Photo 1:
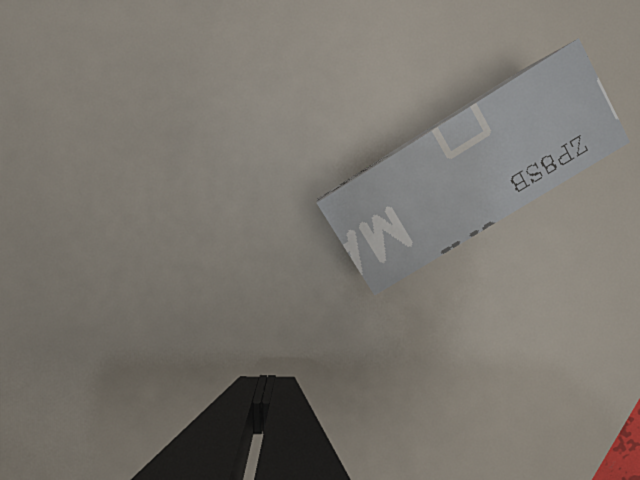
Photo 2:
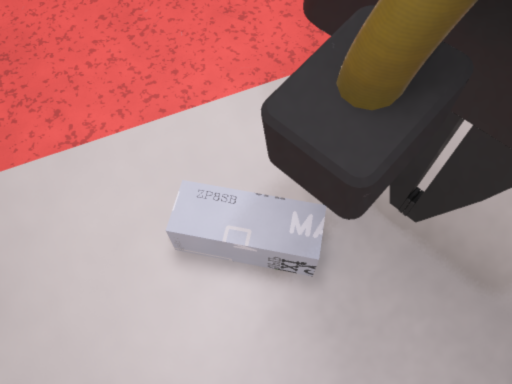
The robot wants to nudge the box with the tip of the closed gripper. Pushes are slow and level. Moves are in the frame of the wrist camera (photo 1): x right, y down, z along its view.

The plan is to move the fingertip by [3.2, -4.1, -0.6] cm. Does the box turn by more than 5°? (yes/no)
no

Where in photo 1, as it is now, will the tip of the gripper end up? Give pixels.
[373, 256]

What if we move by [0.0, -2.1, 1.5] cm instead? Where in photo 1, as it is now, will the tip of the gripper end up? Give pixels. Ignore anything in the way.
[273, 312]

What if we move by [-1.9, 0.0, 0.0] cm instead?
[205, 389]

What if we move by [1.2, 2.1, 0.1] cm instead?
[307, 454]
